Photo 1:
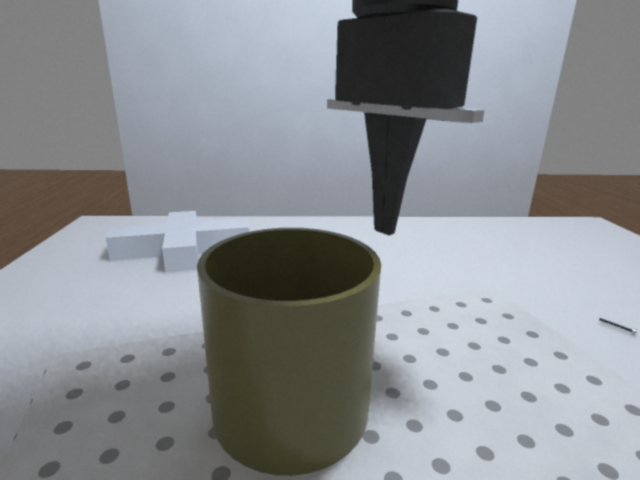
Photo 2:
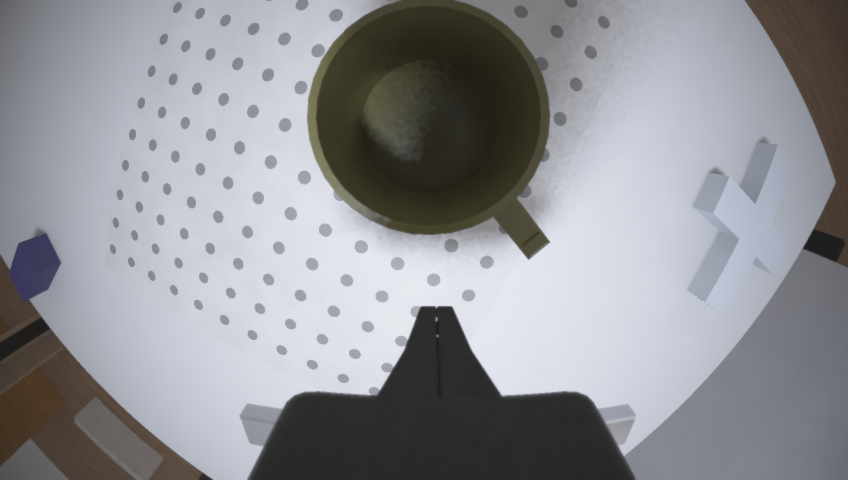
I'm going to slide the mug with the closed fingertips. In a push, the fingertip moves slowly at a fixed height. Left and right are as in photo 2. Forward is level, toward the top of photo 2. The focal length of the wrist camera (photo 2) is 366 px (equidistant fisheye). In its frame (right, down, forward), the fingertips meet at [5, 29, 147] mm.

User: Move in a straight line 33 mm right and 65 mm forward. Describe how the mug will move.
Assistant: It slides, and turns counterclockwise by about 30° (seen from above).

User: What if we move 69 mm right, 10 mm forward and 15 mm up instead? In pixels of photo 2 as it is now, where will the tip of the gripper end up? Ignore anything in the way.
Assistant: [613, 299]

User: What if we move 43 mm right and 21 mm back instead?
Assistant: [533, 350]
